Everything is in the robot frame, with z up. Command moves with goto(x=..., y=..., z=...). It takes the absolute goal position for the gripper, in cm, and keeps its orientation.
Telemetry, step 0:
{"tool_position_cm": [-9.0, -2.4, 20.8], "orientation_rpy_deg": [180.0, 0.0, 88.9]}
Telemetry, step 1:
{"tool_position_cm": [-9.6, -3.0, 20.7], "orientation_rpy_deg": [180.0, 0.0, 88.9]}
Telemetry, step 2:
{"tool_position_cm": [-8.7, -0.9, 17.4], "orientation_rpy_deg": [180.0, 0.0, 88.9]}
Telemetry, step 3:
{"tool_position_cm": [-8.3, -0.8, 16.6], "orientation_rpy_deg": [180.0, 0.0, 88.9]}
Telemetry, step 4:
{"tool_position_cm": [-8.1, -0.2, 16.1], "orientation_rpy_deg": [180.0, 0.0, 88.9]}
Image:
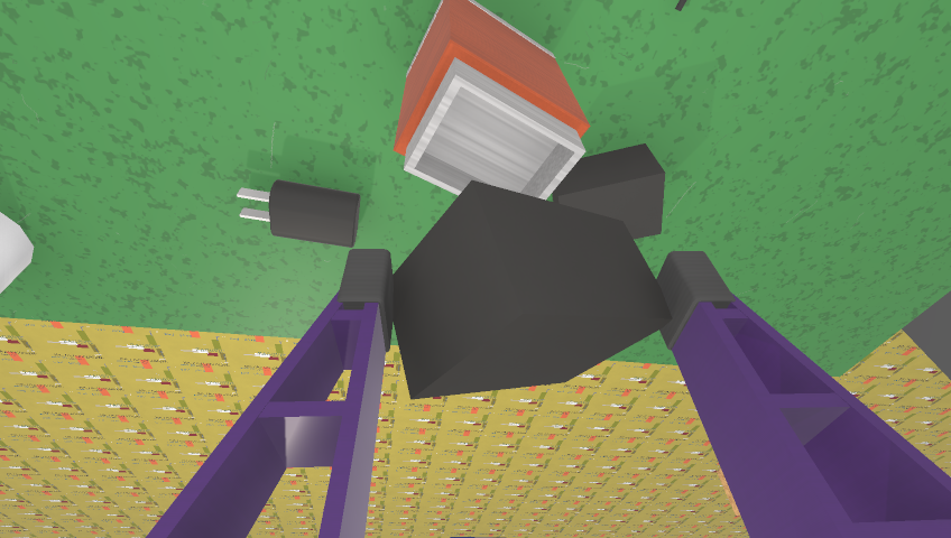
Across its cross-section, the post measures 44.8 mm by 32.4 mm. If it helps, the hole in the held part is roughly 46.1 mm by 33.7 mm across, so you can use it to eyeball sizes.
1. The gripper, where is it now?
[-8.1, -0.2, 16.1]
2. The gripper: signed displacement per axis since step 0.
[0.9, 2.2, -4.7]
